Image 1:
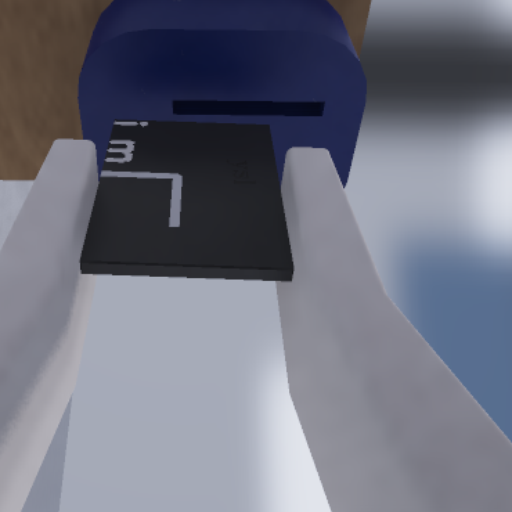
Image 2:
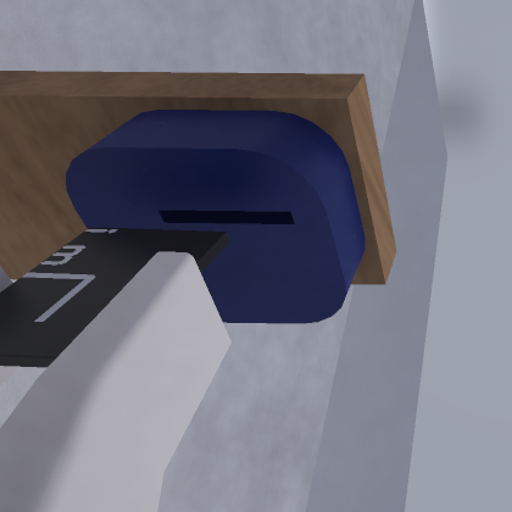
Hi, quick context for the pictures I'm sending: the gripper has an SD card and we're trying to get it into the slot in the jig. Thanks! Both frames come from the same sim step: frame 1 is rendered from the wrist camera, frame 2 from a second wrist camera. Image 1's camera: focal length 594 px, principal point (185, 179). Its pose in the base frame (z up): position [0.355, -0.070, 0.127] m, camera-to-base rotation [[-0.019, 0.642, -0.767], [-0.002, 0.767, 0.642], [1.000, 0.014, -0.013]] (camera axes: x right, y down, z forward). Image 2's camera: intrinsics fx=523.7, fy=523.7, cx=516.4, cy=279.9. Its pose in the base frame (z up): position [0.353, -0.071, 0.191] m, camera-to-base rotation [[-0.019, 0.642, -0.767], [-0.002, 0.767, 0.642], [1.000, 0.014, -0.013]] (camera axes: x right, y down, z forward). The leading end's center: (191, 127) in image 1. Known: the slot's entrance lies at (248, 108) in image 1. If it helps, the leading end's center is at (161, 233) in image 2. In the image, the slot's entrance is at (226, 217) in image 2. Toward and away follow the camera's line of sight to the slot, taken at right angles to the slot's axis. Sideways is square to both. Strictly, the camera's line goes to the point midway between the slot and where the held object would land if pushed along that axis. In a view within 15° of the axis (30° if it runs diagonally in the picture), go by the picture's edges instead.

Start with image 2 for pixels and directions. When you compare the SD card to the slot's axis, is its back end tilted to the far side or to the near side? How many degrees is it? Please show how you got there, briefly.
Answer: If it were straight, the SD card would be seen about 48° from end-on
It's seen about 46° from end-on
Its back end leans 48 - 46 = 2° to the near side, so its leading end points to the far side
Final answer: 2° to the near side
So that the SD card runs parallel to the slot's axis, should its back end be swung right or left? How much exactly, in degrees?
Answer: 4° right
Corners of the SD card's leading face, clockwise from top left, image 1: (114, 118), (269, 124), (267, 135), (115, 130)
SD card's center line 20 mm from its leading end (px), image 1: (188, 206)
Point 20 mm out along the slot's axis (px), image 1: (256, 188)
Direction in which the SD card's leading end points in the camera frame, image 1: [0.03, -0.58, 0.81]
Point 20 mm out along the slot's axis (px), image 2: (169, 287)
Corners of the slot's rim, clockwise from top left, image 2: (157, 210), (290, 211), (294, 224), (164, 222)
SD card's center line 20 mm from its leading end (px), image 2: (81, 303)
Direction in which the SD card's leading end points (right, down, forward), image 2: [0.03, -0.58, 0.81]
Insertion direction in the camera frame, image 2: [0.02, -0.64, 0.77]
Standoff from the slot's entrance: 5.7 mm
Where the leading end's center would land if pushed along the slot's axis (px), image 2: (177, 216)
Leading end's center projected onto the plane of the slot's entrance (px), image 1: (192, 107)
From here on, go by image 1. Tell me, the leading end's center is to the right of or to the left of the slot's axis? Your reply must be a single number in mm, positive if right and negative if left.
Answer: -9.1
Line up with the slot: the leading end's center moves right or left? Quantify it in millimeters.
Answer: 9.1 mm right
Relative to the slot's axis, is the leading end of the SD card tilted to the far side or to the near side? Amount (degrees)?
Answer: 4° to the far side
